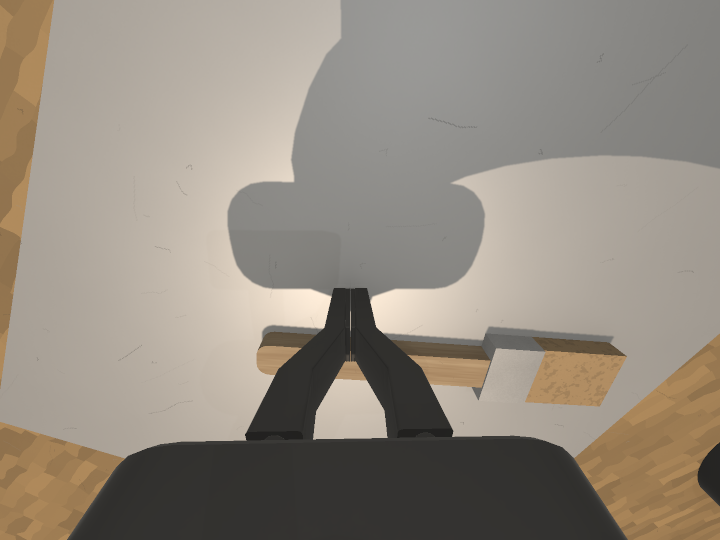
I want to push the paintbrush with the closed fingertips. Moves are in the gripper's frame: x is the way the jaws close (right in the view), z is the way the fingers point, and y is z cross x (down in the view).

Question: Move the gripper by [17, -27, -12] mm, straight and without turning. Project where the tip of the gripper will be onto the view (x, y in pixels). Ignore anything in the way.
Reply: [391, 264]

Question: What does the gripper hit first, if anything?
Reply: Nothing
